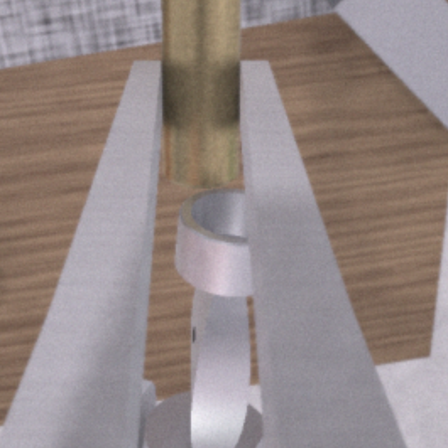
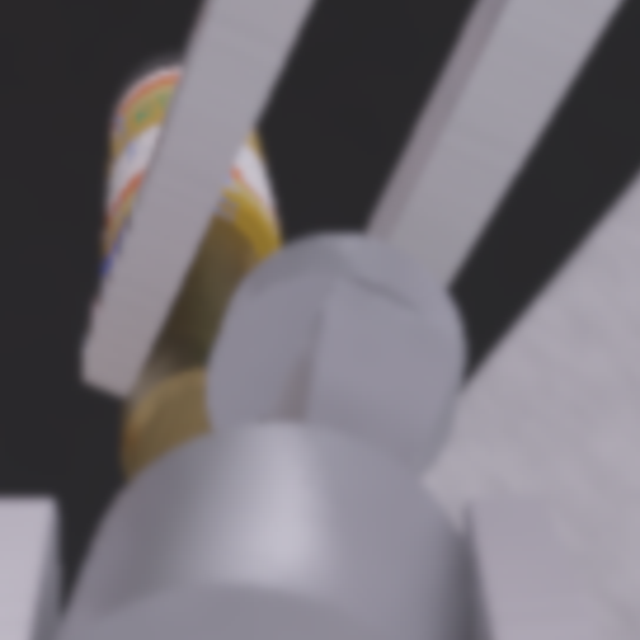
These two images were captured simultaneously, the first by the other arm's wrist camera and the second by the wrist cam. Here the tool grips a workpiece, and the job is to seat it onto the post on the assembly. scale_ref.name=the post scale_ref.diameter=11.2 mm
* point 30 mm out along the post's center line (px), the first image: [201, 357]
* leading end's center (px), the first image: [234, 214]
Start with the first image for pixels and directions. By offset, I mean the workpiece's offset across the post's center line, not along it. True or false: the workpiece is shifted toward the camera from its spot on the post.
True
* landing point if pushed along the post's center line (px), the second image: [340, 343]
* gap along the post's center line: 2 mm
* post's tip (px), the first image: [201, 177]
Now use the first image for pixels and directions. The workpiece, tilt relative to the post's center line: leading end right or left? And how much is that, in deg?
right, 5.1°
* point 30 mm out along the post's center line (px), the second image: [222, 602]
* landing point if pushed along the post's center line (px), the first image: [234, 202]
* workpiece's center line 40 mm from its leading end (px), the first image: [208, 434]
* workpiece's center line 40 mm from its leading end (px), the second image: [281, 610]
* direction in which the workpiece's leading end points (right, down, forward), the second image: [0.10, -0.44, 0.89]
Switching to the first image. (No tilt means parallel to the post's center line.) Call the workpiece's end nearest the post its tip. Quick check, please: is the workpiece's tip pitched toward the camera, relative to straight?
Yes
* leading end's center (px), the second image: [342, 350]
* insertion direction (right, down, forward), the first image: [0.00, -0.96, -0.28]
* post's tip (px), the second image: [209, 457]
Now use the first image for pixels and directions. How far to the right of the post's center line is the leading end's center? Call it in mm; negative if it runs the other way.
5
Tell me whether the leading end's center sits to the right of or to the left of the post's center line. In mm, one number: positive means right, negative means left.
5
